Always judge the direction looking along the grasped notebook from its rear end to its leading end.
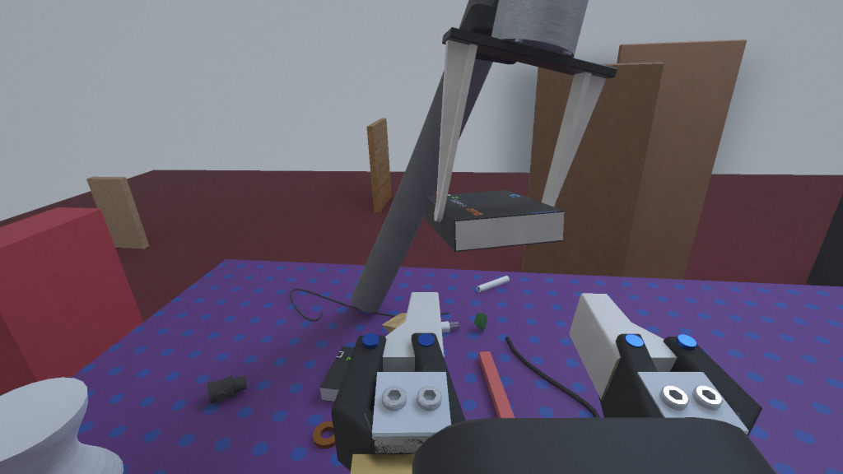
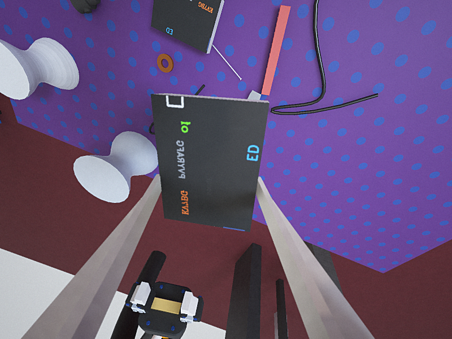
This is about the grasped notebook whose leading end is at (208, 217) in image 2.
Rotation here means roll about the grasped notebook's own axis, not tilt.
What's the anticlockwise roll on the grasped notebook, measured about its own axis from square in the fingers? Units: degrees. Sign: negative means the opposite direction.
-13.1

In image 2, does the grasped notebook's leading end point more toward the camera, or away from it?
Away

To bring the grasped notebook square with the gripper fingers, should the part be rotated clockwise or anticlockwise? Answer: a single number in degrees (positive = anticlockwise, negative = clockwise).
13.1
